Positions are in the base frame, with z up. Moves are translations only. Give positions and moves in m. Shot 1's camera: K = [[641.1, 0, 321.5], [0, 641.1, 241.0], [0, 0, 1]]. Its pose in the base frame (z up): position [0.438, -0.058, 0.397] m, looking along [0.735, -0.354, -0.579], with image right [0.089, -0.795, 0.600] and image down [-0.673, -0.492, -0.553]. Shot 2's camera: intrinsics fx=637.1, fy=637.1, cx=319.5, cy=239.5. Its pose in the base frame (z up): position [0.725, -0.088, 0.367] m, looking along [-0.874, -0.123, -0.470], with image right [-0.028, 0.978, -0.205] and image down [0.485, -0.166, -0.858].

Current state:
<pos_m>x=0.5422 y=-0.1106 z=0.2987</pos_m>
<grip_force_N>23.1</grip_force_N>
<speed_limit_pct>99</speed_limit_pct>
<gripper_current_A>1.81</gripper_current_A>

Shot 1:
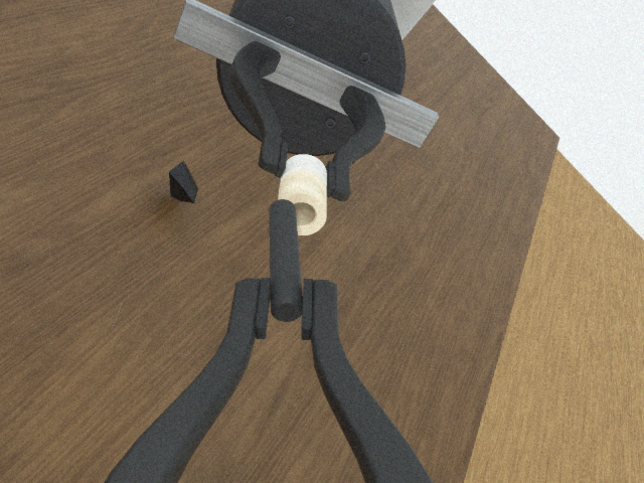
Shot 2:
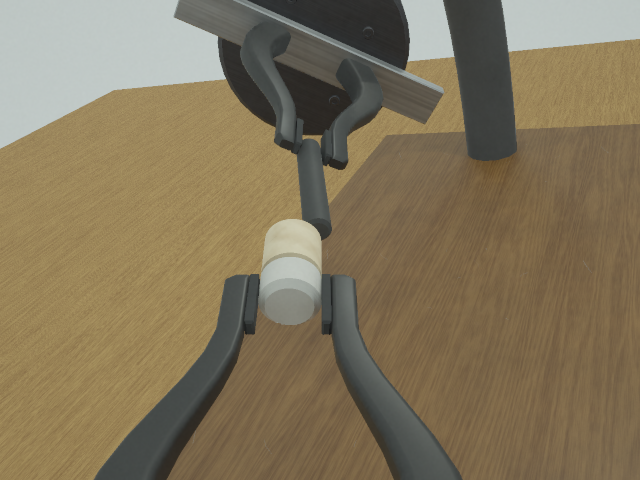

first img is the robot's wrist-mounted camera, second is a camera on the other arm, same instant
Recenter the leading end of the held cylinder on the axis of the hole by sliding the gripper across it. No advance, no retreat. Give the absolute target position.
x=0.5422 y=-0.1172 z=0.2987
